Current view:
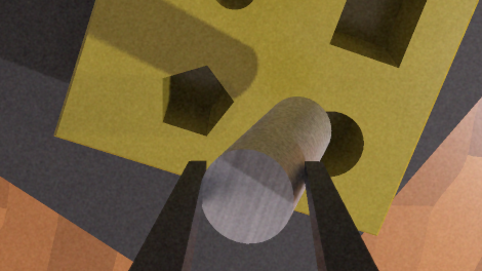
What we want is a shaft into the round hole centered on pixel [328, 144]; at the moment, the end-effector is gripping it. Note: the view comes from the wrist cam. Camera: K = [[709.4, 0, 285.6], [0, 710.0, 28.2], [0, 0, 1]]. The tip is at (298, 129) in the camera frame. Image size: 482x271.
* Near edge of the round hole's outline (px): (321, 112)
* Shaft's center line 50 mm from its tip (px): (264, 173)
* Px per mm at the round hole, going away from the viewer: 2.6
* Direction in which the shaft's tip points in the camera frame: [0.18, -0.07, 0.98]
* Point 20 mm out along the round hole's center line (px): (335, 168)
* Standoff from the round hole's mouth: 26.3 mm
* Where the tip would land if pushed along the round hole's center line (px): (293, 101)

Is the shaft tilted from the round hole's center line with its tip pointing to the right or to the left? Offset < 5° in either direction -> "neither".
Right

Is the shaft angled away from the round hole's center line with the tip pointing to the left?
No

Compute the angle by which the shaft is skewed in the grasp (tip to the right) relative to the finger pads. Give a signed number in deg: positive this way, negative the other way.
13

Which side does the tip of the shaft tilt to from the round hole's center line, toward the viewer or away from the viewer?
Away

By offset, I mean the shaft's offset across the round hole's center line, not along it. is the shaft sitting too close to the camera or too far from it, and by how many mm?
too close to the camera, 18.8 mm

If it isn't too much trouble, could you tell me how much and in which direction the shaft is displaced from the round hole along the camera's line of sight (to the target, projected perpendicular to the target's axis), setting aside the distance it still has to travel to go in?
18.8 mm toward the camera
